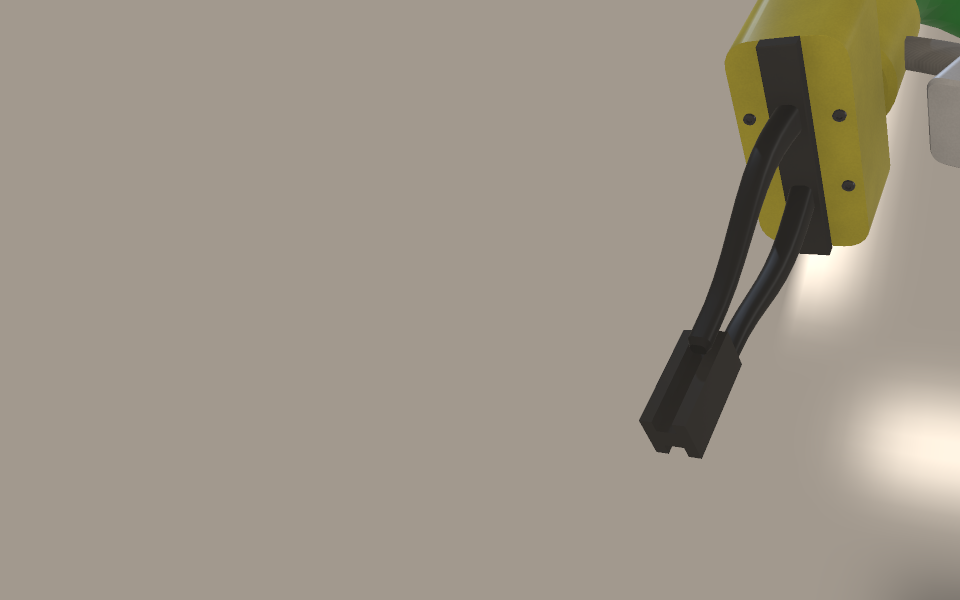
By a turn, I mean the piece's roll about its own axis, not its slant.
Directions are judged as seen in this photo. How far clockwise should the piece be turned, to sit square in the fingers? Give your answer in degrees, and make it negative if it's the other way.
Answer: 7
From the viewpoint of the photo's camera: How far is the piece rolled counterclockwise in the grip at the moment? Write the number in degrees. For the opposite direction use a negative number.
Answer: 7
